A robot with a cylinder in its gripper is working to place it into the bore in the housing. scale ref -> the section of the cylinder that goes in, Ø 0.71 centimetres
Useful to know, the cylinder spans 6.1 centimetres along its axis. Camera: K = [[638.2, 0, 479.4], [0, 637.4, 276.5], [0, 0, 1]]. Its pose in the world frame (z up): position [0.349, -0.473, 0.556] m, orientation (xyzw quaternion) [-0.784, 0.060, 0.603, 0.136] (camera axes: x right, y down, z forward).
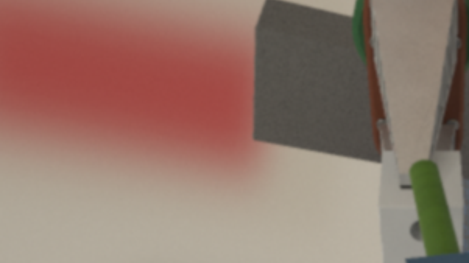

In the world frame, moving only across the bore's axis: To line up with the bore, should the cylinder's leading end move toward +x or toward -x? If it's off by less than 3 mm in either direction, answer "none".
-x
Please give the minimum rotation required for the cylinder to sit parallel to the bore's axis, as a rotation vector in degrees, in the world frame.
[-7, -4, -2]
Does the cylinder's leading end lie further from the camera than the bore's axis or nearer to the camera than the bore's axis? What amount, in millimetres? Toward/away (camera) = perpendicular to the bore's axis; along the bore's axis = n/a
27 mm nearer
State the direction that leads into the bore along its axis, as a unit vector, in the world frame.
[-0.49, 0.87, -0.01]
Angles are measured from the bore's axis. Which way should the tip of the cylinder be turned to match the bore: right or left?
Right
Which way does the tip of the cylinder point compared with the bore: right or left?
Left
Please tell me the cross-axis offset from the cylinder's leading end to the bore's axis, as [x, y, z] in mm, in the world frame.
[-23.0, -13.1, -5.9]
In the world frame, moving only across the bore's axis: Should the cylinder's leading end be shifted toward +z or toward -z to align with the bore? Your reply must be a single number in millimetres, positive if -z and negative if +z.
6
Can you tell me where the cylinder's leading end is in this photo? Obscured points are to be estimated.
x=423, y=171
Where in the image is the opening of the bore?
x=425, y=230
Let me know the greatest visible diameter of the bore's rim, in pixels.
30
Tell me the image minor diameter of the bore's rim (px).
23
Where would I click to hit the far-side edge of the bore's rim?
x=425, y=242
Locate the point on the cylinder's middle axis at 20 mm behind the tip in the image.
x=436, y=225
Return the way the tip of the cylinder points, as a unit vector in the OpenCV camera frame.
[-0.20, -0.69, 0.69]
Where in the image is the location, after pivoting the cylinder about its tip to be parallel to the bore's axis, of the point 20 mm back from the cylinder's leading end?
x=423, y=226
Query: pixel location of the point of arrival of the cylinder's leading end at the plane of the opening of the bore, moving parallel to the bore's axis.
x=423, y=148
